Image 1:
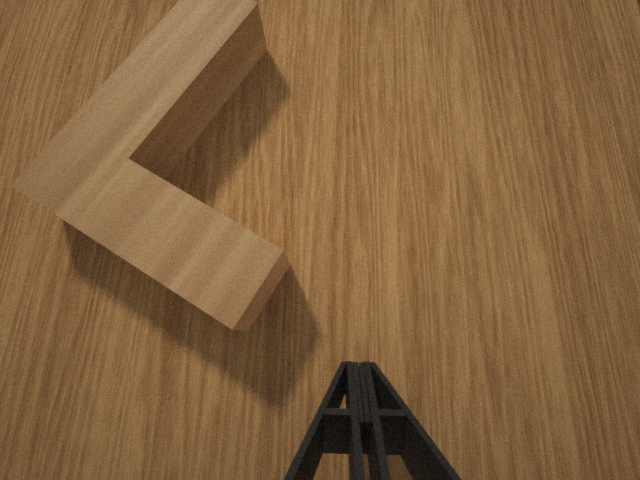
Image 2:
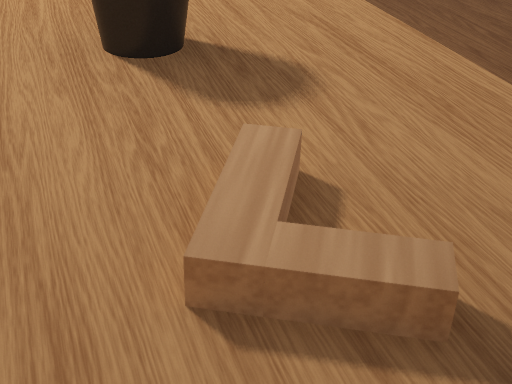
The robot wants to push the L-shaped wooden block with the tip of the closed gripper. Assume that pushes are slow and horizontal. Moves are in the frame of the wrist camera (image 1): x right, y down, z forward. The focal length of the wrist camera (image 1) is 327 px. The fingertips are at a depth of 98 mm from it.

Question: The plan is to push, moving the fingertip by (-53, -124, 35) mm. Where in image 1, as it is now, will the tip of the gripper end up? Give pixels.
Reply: (216, 37)

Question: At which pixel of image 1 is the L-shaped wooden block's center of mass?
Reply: (169, 153)

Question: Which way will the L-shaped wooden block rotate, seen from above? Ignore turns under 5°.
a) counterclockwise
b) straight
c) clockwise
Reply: a

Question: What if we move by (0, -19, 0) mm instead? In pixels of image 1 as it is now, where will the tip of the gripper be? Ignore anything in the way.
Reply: (357, 312)

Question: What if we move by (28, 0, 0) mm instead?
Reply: (449, 376)
